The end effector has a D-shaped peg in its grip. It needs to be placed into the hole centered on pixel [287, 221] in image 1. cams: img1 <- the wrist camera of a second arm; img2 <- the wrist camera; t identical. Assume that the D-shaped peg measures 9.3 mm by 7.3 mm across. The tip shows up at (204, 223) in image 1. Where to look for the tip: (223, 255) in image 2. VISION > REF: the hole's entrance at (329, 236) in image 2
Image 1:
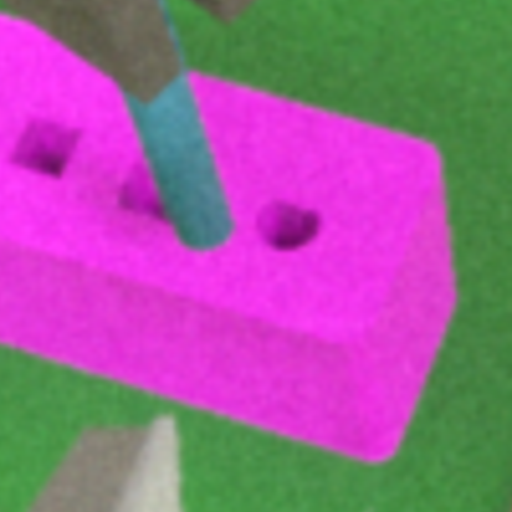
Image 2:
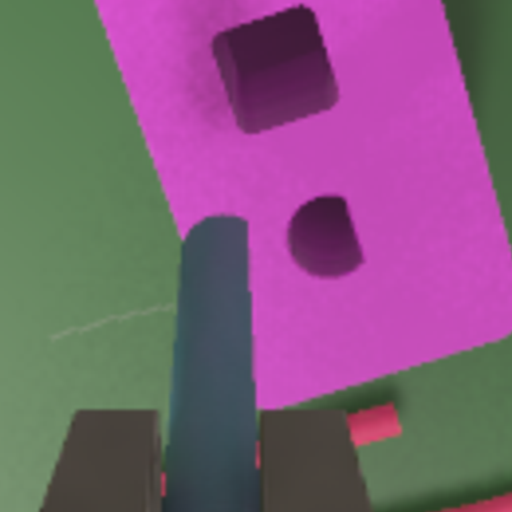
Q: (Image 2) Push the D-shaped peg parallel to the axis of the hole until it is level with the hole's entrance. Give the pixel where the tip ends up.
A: (223, 215)

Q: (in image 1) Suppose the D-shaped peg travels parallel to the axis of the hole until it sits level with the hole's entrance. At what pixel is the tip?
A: (220, 270)

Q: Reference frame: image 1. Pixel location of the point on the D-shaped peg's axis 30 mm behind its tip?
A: (168, 119)

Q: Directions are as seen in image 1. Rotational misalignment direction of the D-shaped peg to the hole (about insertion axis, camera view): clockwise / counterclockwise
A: clockwise

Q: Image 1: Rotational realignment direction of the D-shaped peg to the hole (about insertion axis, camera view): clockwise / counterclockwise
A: counterclockwise

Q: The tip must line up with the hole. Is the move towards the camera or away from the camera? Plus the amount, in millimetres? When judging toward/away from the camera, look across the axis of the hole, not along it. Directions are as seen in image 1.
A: away, 4.7 mm

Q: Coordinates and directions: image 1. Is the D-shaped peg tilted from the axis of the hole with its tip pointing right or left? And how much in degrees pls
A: 0 degrees

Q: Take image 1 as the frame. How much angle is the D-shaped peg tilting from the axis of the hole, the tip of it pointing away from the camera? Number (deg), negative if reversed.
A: 0

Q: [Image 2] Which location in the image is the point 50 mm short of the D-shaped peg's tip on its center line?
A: (223, 440)

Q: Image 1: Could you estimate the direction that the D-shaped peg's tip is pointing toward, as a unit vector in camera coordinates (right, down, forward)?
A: [0.00, 0.47, 0.88]

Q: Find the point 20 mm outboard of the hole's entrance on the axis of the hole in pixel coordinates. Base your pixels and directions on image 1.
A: (270, 157)

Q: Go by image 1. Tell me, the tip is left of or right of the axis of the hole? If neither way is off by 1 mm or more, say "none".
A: left

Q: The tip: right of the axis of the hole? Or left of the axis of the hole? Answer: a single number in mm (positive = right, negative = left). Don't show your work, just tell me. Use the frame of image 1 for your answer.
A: -11.9

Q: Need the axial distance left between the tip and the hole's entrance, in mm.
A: 15.3 mm

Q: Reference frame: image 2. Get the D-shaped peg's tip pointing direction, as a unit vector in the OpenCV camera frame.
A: [-0.01, -0.43, 0.90]
